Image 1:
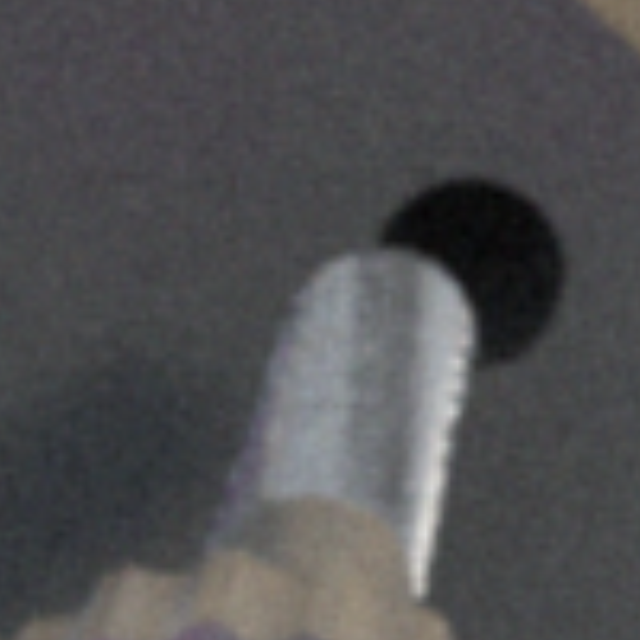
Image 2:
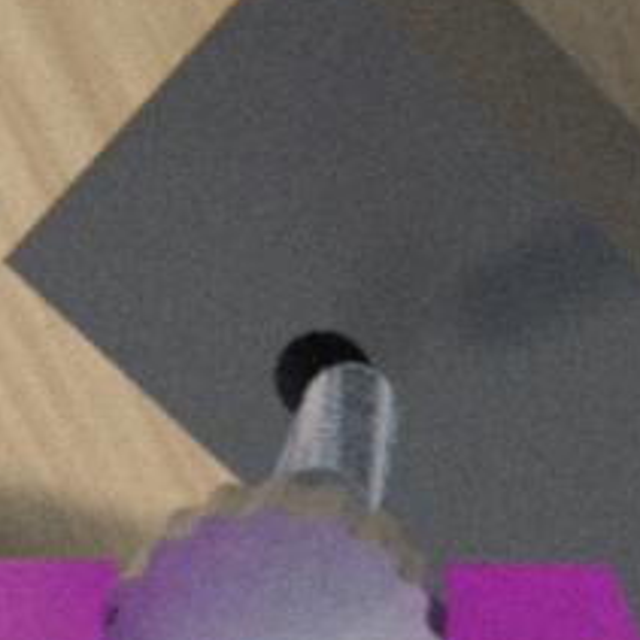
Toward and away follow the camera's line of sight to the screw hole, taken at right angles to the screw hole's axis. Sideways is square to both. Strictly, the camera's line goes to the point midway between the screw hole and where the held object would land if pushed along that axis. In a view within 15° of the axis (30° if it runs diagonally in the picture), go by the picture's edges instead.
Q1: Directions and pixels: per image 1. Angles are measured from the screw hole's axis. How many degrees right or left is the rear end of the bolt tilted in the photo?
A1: 2° left.

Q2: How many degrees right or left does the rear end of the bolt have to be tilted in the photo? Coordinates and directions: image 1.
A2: 2° right.

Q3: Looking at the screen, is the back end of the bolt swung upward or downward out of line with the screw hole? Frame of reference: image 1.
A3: downward

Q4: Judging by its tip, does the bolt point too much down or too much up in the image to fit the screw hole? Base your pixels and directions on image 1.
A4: up

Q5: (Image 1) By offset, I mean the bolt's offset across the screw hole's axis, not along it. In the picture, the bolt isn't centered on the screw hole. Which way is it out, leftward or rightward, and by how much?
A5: Leftward, 3 mm

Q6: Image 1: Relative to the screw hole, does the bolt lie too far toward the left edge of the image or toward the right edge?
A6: It lies too far toward the left edge.

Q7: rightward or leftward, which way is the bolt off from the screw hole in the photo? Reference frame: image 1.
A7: leftward
